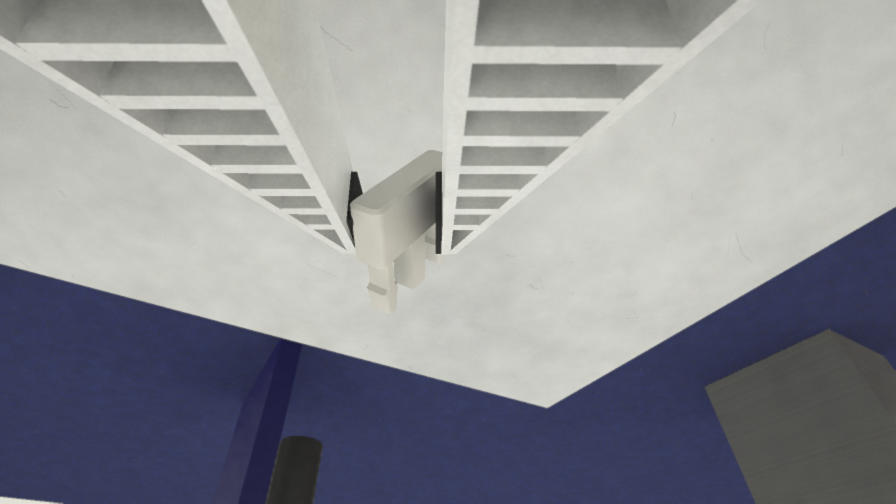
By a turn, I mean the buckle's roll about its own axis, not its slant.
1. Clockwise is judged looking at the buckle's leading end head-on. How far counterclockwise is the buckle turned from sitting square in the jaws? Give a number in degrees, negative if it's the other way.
31
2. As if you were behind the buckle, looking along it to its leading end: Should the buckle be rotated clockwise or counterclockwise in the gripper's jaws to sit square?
Counterclockwise
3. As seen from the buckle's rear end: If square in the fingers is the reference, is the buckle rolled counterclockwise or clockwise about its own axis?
Clockwise
